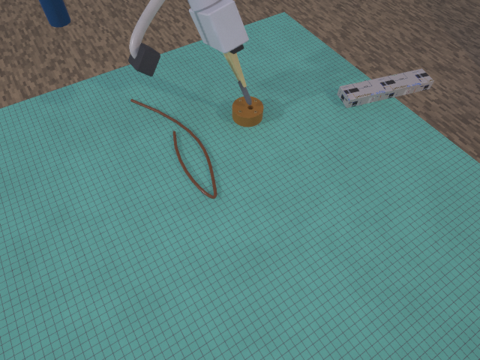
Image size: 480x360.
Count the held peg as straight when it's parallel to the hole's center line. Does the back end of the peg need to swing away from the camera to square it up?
No

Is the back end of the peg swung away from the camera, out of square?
Yes

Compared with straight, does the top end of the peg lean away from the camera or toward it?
away

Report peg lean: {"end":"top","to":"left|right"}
{"end":"top","to":"left"}
